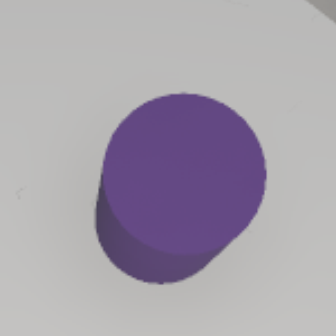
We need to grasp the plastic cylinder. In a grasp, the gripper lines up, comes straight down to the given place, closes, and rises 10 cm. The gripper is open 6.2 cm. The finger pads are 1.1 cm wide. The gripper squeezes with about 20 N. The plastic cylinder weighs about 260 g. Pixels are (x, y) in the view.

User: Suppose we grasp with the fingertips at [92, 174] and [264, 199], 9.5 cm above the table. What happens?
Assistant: It's held firmly, and lifts cleanly.
